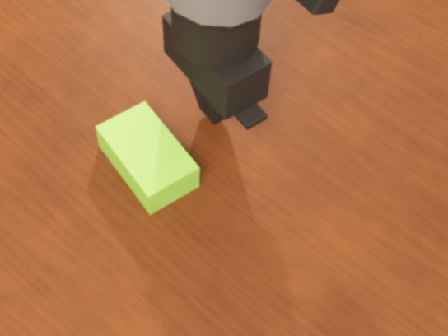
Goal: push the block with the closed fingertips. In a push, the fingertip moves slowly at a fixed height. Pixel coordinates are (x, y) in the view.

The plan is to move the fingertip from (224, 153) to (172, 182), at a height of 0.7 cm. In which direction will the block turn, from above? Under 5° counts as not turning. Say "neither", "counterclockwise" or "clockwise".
clockwise
